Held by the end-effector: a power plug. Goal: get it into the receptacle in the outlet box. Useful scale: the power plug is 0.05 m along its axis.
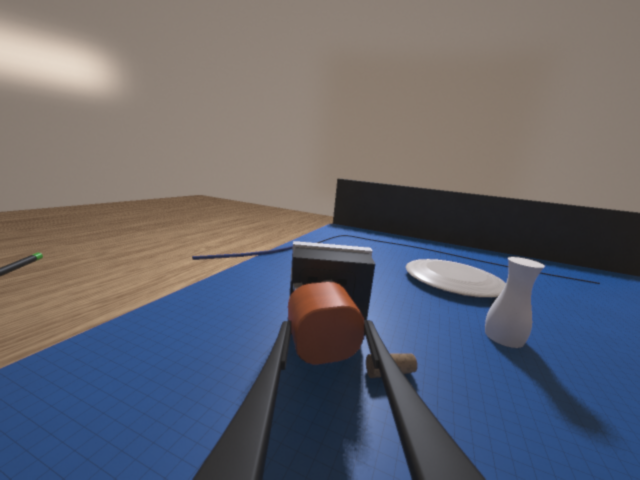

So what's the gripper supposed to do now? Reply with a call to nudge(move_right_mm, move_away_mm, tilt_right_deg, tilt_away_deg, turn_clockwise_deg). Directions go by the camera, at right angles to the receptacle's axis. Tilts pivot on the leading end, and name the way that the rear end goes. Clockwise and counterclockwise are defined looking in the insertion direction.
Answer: nudge(10.0, 1.1, -13, -2, 5)
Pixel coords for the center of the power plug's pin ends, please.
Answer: (312, 295)
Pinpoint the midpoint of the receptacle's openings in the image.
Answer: (326, 292)
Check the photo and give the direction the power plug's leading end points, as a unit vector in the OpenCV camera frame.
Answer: [-0.23, -0.28, 0.93]
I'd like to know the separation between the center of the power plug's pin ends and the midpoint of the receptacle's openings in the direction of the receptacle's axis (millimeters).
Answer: 6.9
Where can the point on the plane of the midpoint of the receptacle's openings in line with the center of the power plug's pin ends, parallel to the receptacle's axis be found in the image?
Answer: (312, 291)
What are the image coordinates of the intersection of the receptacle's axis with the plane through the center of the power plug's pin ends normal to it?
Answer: (326, 296)
